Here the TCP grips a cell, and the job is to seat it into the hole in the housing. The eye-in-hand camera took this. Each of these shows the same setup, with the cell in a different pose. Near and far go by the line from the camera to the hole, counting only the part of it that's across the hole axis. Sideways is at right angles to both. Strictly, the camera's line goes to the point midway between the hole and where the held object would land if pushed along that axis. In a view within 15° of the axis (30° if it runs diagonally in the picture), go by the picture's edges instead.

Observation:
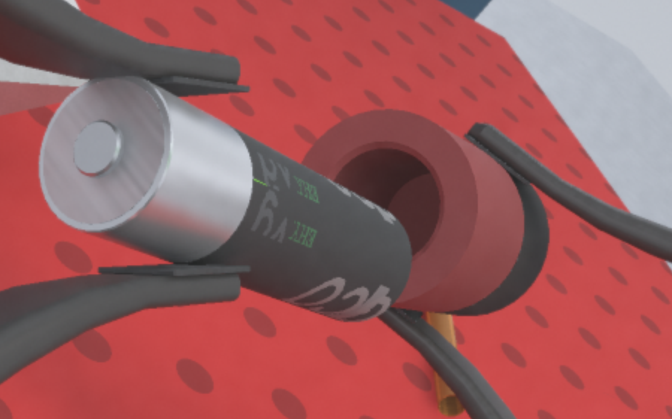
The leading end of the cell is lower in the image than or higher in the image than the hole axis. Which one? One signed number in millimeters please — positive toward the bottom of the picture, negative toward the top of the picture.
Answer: 9

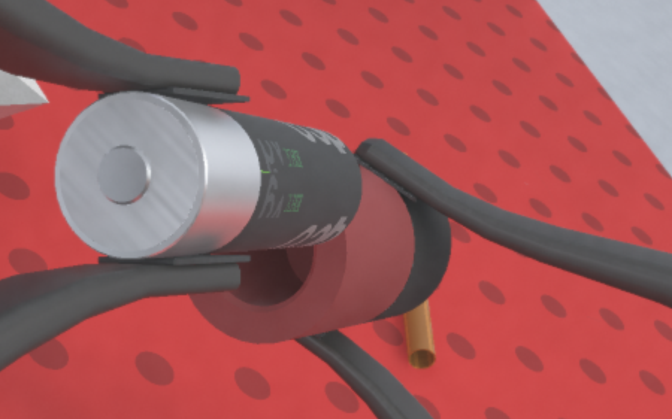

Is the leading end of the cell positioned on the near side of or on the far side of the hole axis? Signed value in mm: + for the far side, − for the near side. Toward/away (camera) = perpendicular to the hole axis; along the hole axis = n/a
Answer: -12

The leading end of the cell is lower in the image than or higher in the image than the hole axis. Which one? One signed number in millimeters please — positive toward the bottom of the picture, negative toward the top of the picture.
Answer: -10

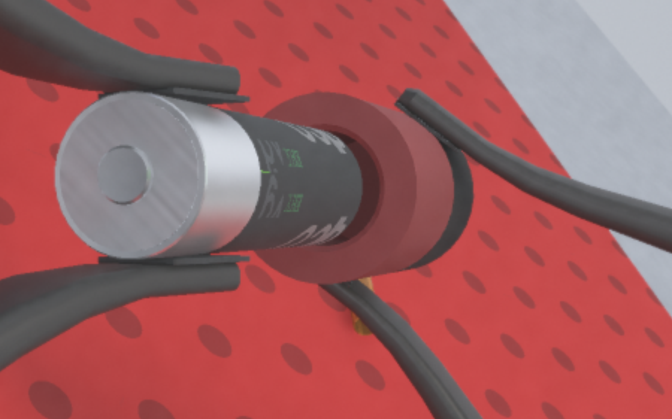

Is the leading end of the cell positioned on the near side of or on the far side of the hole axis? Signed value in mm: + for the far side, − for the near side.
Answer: 0

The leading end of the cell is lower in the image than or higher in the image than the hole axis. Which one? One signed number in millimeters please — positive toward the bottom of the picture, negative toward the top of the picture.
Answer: 0

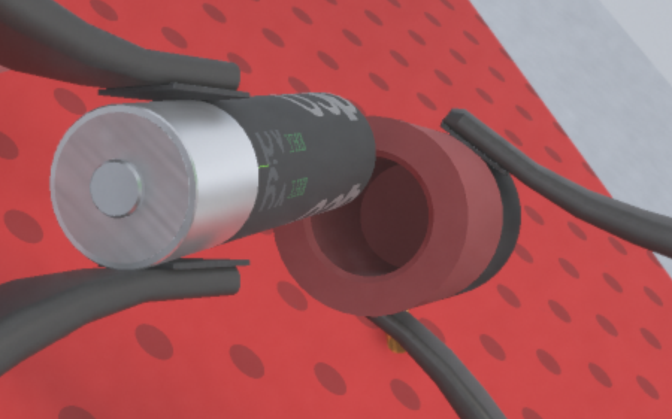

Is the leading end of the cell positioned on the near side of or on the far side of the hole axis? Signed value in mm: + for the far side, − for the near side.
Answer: 7

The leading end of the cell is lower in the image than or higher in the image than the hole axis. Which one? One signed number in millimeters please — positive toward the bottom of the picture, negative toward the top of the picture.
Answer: -9

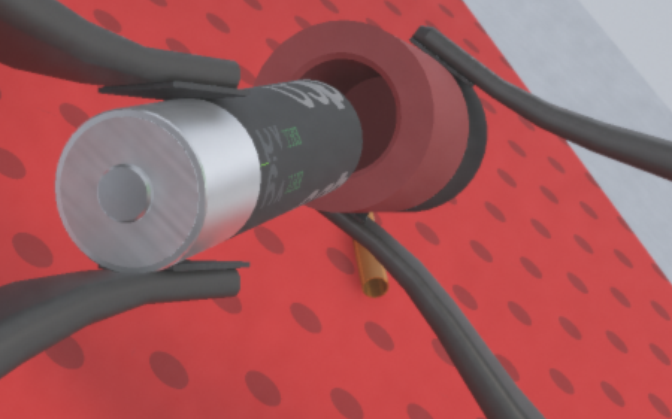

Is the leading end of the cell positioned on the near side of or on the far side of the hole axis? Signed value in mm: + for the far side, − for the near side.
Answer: 1

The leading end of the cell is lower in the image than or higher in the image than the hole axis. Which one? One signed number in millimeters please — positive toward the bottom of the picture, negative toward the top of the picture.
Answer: 5

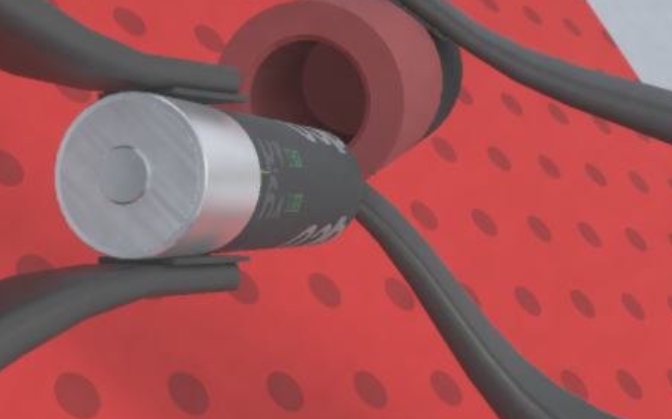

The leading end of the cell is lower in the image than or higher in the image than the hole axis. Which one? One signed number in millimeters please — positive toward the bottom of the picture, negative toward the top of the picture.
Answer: 12

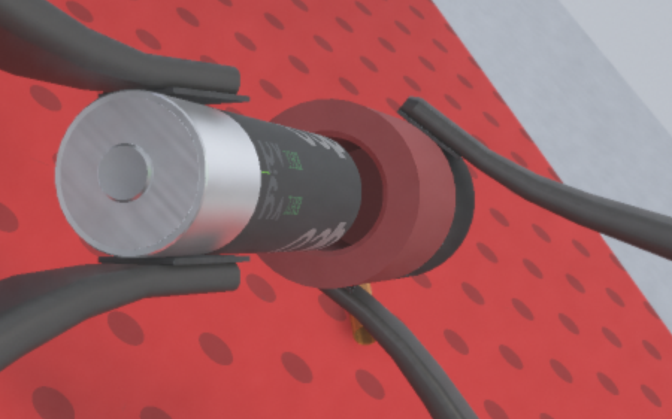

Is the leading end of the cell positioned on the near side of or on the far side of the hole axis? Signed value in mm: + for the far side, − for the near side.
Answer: 0

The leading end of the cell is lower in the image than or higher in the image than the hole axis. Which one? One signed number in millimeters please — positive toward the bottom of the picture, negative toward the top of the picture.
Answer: 0
